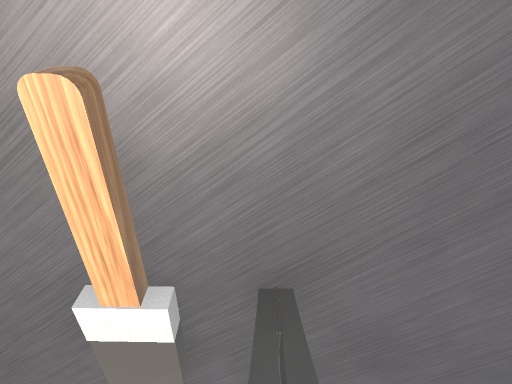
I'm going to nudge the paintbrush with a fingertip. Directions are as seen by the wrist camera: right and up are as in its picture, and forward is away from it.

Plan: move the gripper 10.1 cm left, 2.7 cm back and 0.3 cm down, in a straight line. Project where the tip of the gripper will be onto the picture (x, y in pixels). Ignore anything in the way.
(17, 332)

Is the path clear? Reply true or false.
true

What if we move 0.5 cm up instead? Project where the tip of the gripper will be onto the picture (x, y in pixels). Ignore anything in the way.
(274, 287)

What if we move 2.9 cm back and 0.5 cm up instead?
(279, 313)

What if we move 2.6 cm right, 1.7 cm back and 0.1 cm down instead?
(339, 314)
